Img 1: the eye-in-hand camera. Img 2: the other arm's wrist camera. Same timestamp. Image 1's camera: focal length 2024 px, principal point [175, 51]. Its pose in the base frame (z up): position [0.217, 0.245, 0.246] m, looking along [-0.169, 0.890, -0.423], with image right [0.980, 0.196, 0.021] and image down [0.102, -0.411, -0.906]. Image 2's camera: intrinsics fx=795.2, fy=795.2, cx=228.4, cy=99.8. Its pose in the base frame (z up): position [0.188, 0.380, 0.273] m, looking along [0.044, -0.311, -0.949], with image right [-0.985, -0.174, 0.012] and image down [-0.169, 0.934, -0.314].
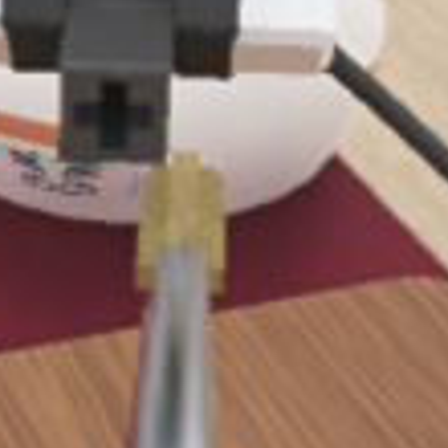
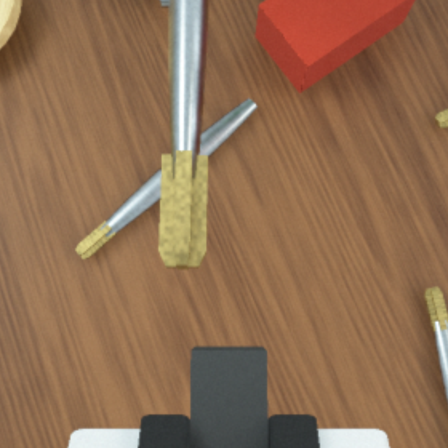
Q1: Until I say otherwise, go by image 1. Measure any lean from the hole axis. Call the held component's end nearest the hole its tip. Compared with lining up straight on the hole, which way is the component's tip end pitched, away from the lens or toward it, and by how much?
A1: Toward the lens, 3°
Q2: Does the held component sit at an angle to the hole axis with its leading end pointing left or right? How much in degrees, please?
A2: 0°
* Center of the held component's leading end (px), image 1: [184, 173]
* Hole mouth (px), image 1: [113, 116]
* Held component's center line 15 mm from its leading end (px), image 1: [178, 290]
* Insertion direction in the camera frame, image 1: [0.02, -0.40, 0.92]
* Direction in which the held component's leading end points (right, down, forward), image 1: [0.03, -0.45, 0.89]
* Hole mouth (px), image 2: [228, 346]
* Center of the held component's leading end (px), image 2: [182, 267]
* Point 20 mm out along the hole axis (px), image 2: [228, 175]
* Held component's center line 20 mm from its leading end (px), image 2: [186, 108]
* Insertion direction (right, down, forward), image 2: [0.00, 0.96, -0.29]
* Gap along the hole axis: 8.9 mm
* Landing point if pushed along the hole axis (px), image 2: [181, 346]
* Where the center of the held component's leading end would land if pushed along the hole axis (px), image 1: [186, 119]
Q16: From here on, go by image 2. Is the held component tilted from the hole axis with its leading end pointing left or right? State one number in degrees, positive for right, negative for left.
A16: 0
